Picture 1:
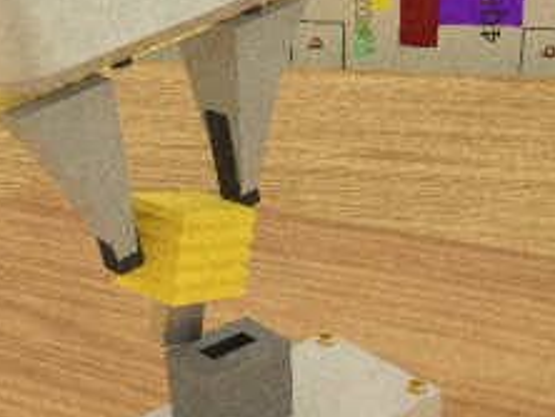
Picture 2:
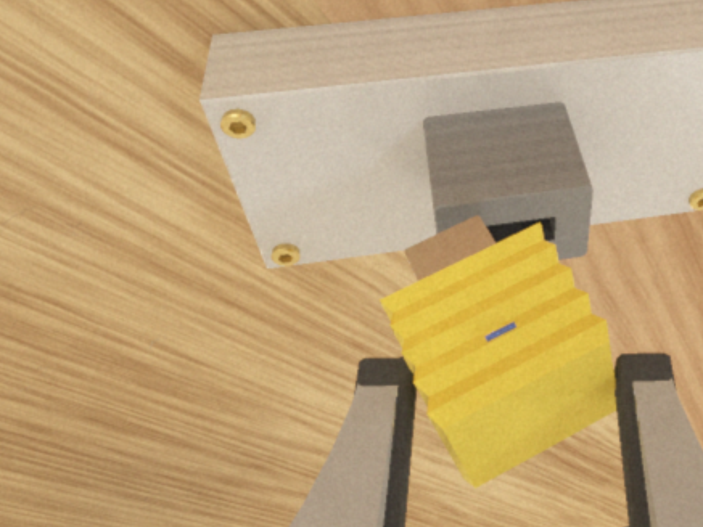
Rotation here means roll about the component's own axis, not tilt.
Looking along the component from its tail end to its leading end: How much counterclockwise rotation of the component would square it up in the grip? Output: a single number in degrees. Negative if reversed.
-10
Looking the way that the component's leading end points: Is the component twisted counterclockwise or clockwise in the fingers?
counterclockwise
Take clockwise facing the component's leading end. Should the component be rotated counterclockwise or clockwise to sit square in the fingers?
counterclockwise
